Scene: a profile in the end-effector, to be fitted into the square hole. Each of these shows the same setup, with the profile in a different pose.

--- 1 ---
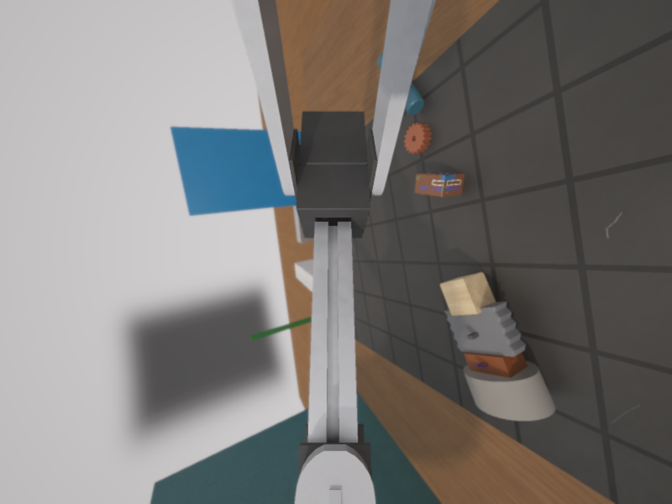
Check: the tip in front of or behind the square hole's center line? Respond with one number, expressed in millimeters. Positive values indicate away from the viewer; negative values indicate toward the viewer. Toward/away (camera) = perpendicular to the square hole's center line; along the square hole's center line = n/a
0.1
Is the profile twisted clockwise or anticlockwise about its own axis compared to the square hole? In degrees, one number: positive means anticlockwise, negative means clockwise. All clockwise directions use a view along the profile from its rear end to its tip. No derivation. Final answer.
0
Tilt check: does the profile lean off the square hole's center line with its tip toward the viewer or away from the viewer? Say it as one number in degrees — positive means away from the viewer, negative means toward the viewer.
0
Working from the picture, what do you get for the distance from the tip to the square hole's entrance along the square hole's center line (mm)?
1.8 mm

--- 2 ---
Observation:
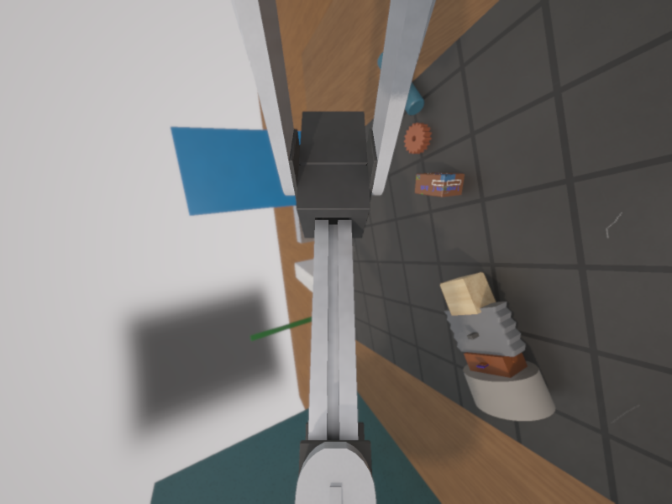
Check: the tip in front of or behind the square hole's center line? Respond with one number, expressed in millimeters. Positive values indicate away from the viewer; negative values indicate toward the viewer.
0.0
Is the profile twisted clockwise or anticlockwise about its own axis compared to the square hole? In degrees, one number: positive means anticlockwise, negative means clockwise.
0
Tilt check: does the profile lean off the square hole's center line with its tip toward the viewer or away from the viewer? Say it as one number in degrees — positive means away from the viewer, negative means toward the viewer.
0
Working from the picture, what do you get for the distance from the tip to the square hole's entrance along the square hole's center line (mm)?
1.2 mm

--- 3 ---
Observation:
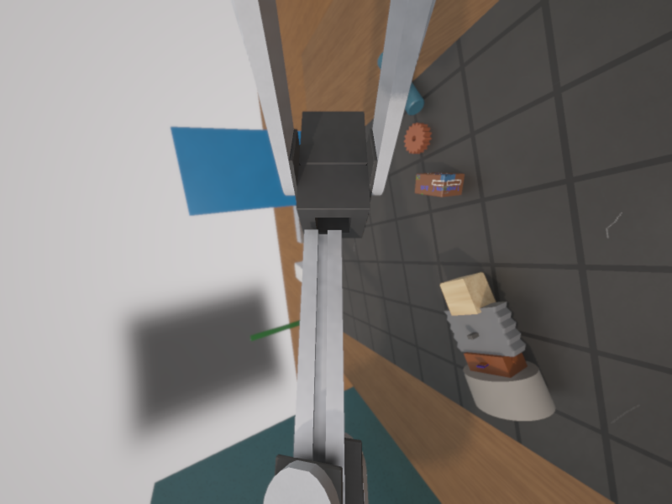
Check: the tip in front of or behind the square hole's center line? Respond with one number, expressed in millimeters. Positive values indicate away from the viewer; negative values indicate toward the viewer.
0.2
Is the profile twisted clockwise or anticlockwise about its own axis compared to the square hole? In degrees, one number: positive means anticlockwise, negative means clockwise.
0
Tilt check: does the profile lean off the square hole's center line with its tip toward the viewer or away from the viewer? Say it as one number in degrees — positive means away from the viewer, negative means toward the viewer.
0
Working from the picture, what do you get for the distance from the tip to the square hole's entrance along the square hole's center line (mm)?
5.5 mm

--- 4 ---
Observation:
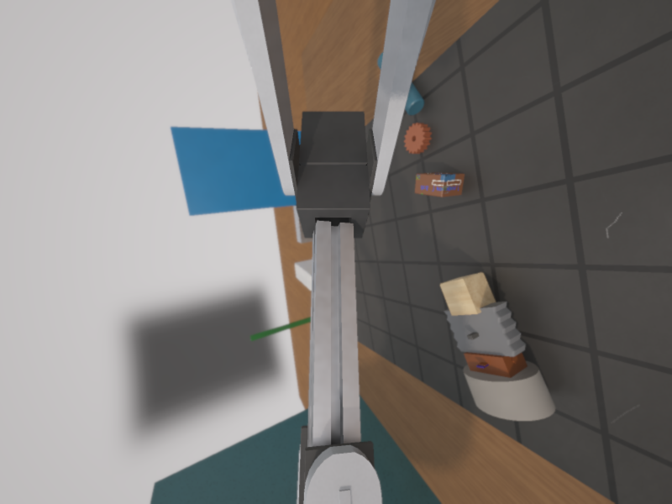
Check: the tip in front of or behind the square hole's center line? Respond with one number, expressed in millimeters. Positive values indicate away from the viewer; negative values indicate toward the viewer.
-1.6
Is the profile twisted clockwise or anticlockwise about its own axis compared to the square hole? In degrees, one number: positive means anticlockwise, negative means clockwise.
-11
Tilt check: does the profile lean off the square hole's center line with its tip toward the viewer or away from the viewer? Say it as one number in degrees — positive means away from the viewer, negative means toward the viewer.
-2
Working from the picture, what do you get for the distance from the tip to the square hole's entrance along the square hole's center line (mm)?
2.5 mm

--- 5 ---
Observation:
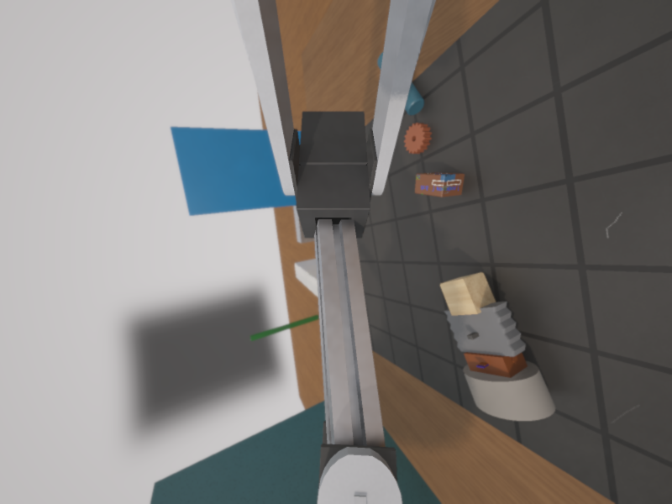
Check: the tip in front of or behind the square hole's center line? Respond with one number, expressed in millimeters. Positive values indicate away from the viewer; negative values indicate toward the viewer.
0.0
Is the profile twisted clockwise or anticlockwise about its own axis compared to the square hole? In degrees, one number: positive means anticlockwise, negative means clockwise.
-11
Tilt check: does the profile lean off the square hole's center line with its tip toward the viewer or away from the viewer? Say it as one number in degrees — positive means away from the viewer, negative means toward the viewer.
2
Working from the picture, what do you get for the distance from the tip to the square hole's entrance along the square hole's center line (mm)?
1.1 mm
